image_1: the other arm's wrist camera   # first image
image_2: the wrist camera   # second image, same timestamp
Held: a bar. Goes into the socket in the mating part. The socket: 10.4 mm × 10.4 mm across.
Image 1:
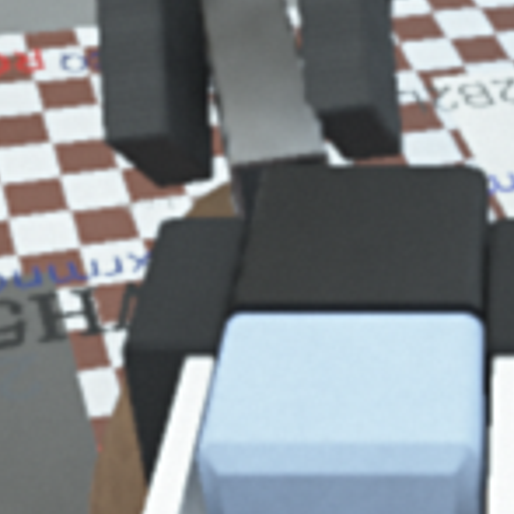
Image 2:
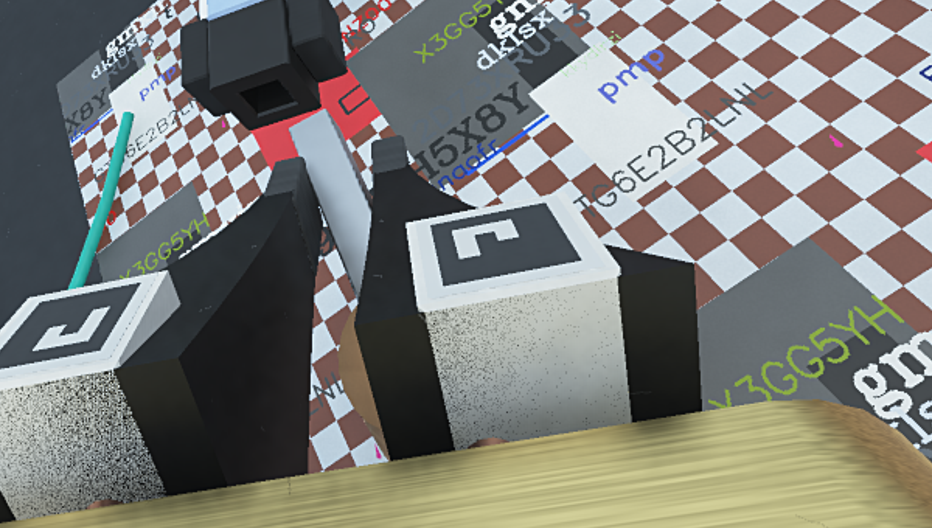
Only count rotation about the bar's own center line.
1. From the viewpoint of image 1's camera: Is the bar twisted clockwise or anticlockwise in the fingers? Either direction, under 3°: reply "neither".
clockwise
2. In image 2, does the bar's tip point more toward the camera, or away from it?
away
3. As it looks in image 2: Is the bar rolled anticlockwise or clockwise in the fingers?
anticlockwise
